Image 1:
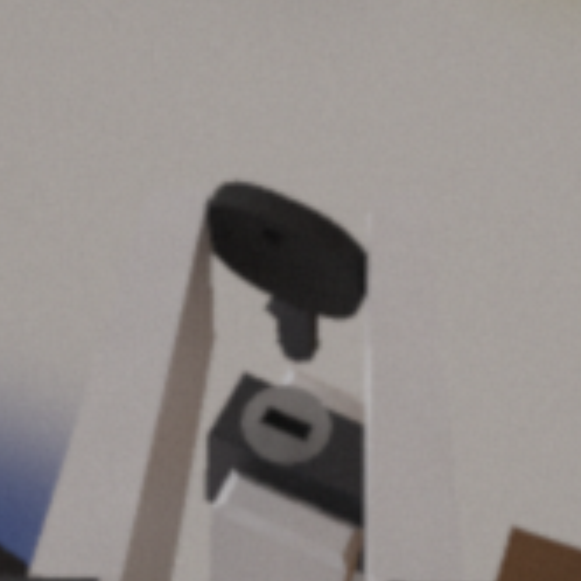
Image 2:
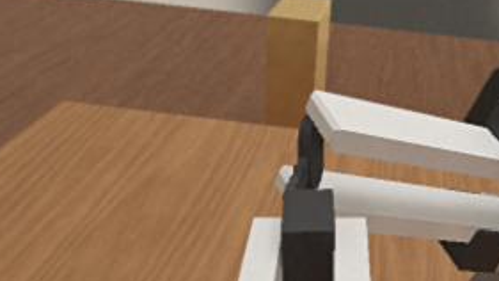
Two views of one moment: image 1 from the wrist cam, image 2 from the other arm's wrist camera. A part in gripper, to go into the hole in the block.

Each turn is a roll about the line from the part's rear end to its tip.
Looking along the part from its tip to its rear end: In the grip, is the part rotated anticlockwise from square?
Yes

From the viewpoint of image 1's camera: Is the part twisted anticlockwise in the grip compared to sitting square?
No
